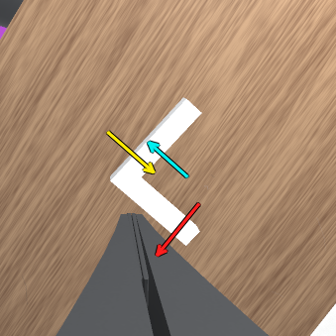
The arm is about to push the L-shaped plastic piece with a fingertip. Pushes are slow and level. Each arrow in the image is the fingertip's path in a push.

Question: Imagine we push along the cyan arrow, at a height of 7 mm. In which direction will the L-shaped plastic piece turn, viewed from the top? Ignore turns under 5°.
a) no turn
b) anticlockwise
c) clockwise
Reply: b
